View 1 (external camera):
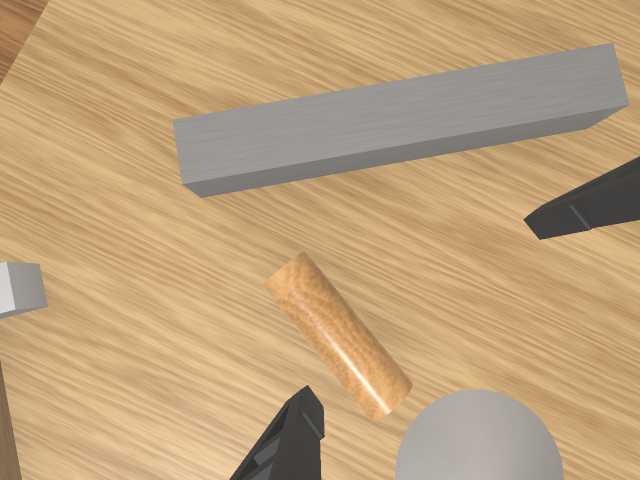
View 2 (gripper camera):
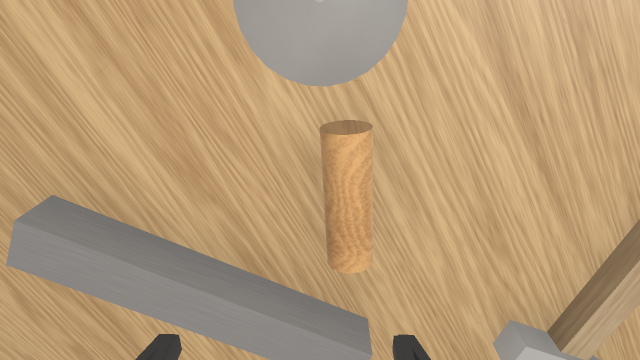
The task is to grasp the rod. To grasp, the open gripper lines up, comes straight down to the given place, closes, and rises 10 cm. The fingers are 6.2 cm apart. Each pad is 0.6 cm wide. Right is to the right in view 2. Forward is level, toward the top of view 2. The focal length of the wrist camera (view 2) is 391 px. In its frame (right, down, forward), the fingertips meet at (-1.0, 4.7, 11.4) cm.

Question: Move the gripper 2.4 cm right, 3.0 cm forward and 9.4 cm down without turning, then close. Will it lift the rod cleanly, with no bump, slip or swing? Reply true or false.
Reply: true

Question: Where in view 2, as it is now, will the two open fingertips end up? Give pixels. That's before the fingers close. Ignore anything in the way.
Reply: (288, 144) and (417, 143)

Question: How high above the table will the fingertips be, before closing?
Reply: 0.8 cm

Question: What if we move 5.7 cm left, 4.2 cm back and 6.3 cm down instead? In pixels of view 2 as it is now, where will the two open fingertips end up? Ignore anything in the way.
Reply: (121, 304) and (247, 304)

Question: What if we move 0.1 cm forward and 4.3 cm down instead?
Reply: (217, 253) and (375, 253)

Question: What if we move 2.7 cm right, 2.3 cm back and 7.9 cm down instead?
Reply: (293, 254) and (417, 254)

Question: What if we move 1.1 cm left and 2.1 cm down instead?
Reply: (170, 294) and (352, 294)
